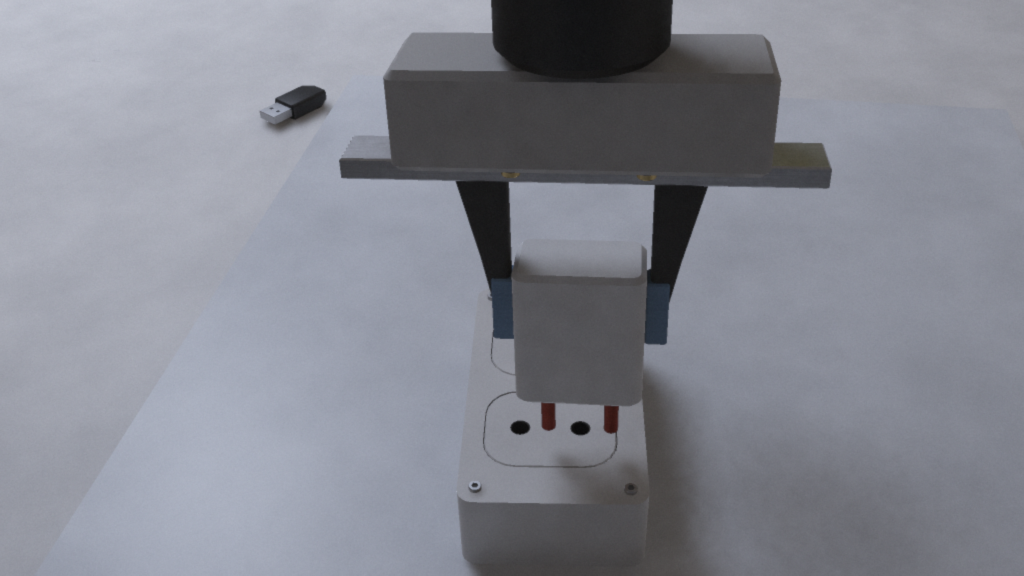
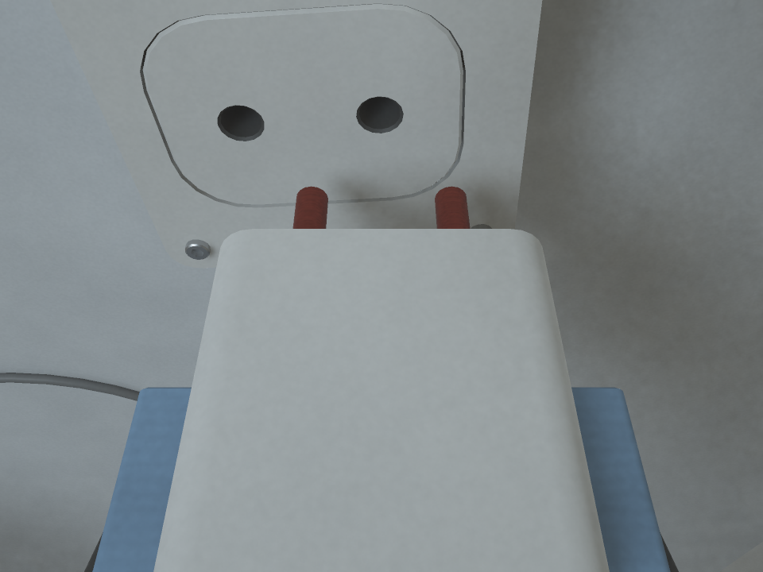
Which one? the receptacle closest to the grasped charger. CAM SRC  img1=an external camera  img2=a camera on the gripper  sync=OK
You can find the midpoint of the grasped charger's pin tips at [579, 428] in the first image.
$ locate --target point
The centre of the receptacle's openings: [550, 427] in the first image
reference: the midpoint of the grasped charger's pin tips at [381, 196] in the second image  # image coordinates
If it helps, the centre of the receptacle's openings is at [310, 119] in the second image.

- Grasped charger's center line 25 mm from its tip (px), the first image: [579, 362]
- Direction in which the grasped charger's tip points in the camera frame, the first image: [0.03, 0.85, 0.53]
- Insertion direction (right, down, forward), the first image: [0.03, 0.79, 0.61]
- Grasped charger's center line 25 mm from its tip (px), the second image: [381, 338]
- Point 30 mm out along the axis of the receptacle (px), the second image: [299, 298]
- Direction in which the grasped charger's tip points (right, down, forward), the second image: [0.00, -0.74, 0.68]
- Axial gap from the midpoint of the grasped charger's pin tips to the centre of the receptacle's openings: 7.6 mm
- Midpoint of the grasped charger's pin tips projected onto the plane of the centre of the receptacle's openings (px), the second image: [380, 157]
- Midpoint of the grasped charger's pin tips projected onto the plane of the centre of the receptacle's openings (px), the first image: [579, 446]

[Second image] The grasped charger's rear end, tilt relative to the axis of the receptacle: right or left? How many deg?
1° left

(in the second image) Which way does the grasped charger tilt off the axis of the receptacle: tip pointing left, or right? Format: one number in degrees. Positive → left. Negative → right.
-1

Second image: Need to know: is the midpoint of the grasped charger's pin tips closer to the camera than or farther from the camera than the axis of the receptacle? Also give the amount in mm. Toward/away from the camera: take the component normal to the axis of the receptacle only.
6.7 mm farther

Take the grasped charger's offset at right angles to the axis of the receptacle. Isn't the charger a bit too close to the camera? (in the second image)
No

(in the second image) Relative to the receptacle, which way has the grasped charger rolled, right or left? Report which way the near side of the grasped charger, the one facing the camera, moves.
Right

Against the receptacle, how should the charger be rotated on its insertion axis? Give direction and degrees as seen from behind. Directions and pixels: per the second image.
Anticlockwise 4°

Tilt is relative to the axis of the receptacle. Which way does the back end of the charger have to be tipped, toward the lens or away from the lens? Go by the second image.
Away from the lens

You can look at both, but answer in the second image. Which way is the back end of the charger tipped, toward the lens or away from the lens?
Toward the lens
